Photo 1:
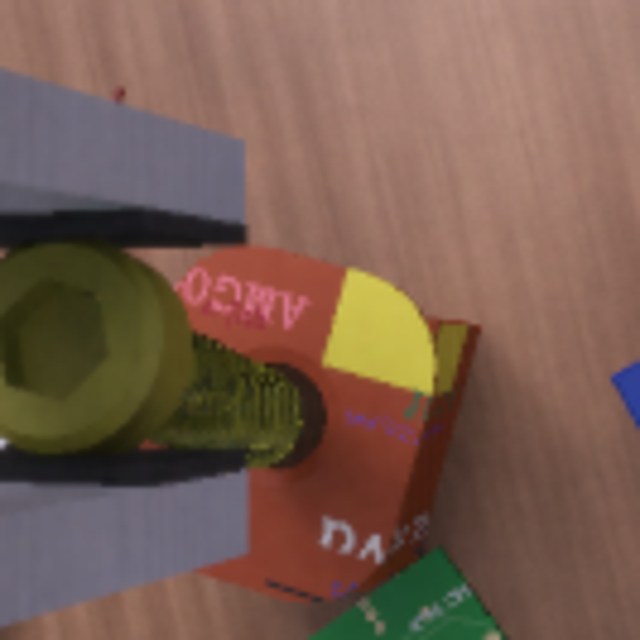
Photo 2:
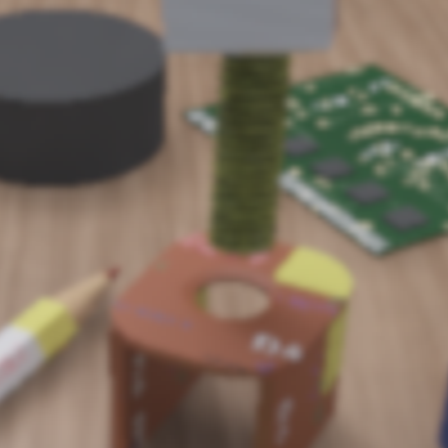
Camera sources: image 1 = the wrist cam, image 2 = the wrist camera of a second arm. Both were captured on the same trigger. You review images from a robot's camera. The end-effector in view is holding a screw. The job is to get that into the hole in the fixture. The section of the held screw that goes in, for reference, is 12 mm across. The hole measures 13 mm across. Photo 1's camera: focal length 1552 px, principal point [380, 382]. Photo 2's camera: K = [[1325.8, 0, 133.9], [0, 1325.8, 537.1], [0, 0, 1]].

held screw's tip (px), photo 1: [255, 418]
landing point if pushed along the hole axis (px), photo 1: [280, 414]
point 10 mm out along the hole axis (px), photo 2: [234, 241]
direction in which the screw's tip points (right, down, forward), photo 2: [-0.03, 0.84, 0.54]
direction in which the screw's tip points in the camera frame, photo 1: [0.25, 0.15, 0.96]
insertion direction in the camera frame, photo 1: [0.25, -0.02, 0.97]

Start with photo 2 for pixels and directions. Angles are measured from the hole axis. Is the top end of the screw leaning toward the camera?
No

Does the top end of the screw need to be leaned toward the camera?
Yes
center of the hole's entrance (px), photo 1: [272, 416]
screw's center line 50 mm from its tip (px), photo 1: [59, 342]
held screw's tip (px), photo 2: [240, 245]

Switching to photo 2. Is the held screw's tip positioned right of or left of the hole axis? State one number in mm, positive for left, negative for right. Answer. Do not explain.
-1.1

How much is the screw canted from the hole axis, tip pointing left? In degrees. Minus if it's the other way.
1
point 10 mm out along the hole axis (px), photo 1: [244, 420]
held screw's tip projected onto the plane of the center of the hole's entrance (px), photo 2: [238, 292]
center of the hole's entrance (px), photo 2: [231, 292]
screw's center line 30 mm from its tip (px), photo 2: [255, 59]
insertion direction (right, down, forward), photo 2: [0.00, 0.74, 0.67]
